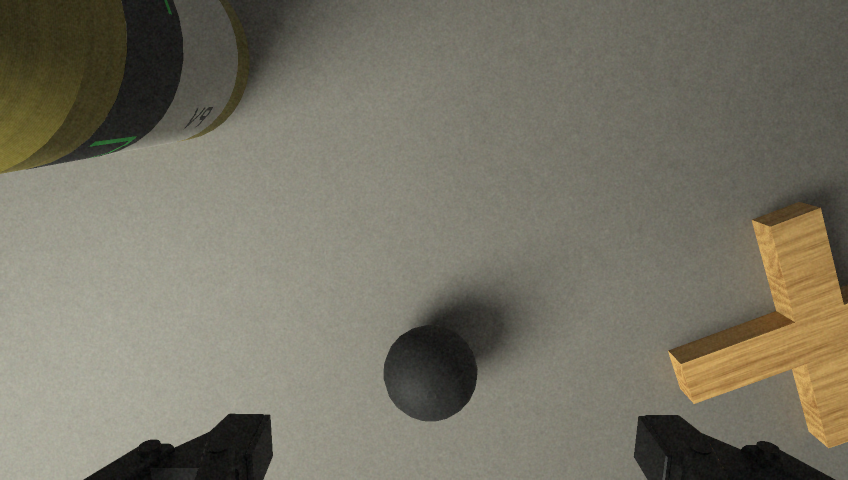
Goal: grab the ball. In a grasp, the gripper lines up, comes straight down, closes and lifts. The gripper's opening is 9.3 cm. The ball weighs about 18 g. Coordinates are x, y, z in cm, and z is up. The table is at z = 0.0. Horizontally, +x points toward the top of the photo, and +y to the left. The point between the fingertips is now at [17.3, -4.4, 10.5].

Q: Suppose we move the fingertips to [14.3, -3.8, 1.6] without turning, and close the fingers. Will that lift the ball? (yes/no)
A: yes

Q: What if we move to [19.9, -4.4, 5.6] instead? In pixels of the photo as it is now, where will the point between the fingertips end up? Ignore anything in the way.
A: [446, 279]

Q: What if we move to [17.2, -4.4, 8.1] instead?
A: [449, 391]
